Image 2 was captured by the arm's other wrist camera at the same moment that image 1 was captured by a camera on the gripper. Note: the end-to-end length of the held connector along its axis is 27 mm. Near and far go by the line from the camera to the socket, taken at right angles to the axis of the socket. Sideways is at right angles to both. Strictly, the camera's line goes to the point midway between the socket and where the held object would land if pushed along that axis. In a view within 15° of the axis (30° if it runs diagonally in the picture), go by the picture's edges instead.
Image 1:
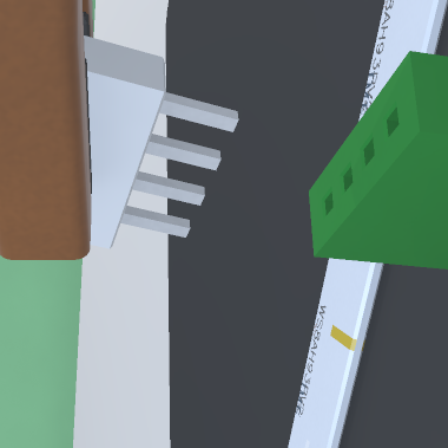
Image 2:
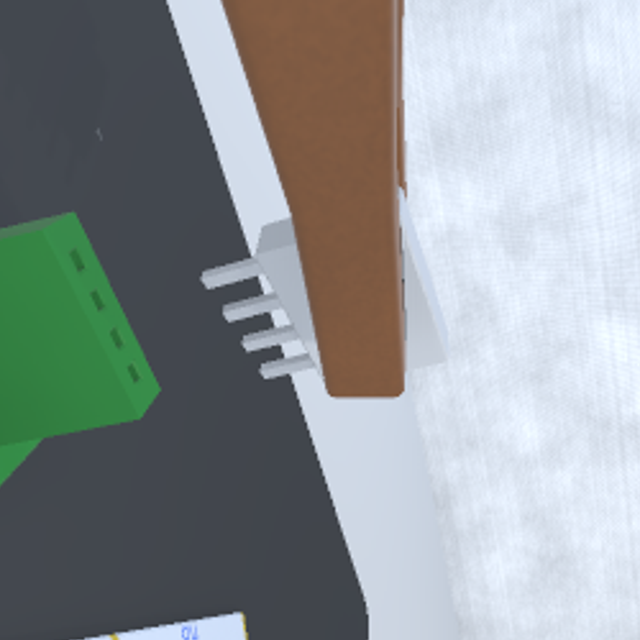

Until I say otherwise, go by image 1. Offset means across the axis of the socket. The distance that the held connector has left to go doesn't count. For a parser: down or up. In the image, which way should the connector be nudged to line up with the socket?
up

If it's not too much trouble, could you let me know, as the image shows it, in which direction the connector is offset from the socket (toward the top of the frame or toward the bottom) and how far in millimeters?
Toward the bottom of the frame, 3.2 mm

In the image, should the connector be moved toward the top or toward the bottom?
Top

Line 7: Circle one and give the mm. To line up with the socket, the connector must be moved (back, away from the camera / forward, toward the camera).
Forward, toward the camera, 3.5 mm

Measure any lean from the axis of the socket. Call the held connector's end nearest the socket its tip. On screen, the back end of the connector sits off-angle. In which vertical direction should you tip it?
Down
